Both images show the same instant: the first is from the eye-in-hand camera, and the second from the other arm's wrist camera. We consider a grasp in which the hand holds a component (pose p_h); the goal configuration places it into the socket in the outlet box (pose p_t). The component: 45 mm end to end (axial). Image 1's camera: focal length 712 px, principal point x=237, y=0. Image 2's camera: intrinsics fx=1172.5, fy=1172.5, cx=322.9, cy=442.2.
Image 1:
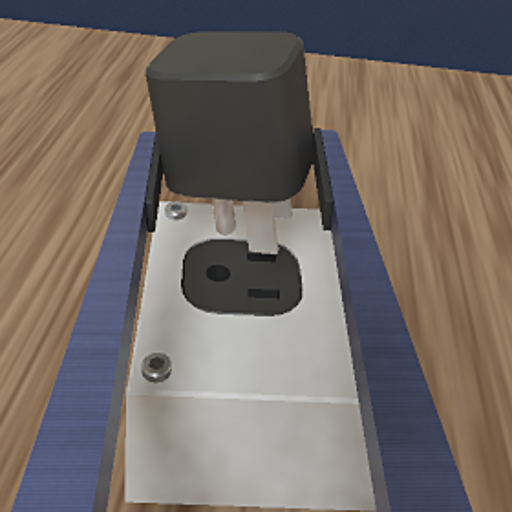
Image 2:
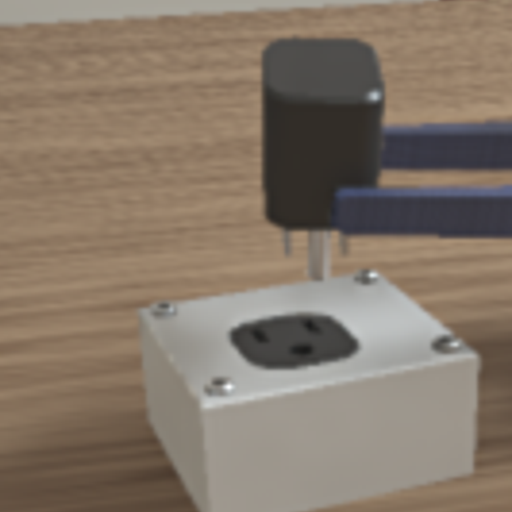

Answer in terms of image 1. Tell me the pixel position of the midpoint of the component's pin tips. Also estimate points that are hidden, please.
x=250, y=231
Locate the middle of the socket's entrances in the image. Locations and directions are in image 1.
x=241, y=274
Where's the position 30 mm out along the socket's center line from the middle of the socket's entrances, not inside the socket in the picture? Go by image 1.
x=250, y=169
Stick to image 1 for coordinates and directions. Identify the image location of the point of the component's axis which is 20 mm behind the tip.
x=239, y=156
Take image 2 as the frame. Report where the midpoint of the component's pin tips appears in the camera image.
x=316, y=262
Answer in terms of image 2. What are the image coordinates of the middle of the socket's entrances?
x=293, y=339
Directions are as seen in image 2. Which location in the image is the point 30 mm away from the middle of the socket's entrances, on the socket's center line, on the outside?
x=288, y=212
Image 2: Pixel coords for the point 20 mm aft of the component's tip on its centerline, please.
x=318, y=180
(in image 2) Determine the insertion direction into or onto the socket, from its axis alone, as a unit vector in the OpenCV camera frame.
[0.02, 0.87, 0.49]
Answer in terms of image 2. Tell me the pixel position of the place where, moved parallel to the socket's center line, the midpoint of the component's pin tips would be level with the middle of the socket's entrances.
x=318, y=333
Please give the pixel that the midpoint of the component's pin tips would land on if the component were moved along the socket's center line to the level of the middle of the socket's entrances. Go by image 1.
x=245, y=292
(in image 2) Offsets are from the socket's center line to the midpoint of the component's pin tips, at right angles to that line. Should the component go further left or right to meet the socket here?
left
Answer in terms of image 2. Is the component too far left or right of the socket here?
right
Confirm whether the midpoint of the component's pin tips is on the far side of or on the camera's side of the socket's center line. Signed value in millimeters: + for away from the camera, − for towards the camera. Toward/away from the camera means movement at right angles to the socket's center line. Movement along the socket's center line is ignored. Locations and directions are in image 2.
2.9
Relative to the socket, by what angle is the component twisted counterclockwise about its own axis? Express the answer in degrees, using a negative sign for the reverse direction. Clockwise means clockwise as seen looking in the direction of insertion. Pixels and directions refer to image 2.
-18
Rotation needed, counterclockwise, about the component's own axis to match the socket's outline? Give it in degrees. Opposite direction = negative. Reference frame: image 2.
18
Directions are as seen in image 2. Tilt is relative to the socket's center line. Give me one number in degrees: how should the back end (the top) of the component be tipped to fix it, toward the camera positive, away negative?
-11°
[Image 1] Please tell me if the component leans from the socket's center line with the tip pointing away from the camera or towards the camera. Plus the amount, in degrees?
0°
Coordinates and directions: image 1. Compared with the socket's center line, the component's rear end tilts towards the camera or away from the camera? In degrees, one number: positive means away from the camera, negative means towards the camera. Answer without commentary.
0
